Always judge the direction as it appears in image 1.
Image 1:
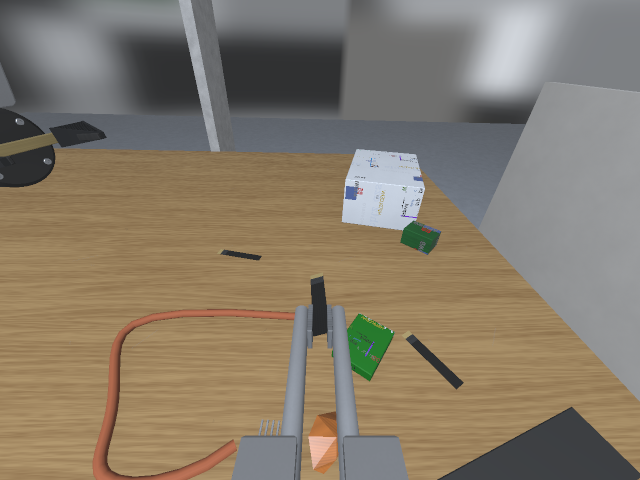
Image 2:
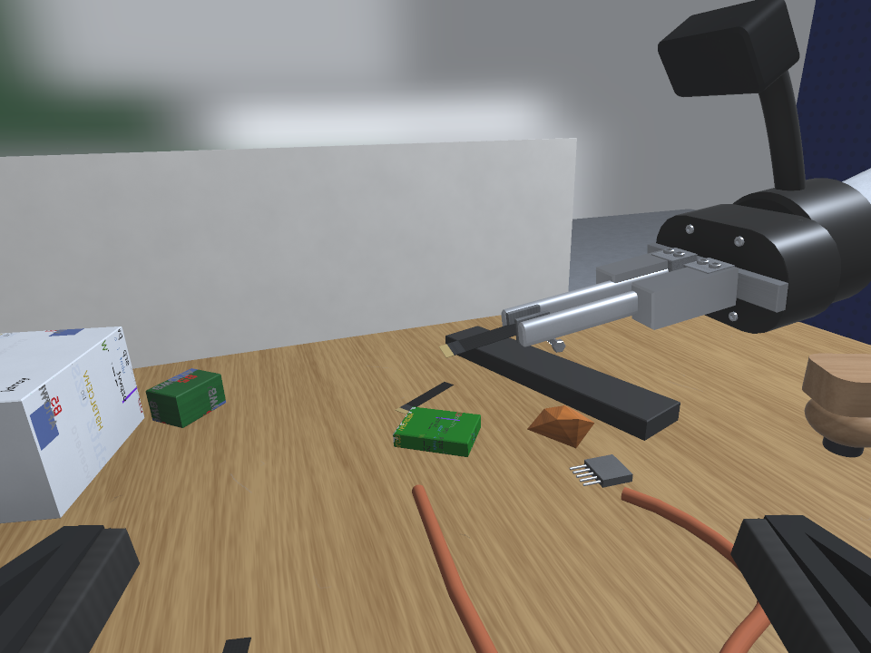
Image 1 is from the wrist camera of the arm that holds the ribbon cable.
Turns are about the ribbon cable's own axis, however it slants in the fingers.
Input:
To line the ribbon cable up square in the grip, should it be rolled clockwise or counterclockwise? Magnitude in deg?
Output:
16° clockwise

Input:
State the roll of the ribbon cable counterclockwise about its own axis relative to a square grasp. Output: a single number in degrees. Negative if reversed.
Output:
16
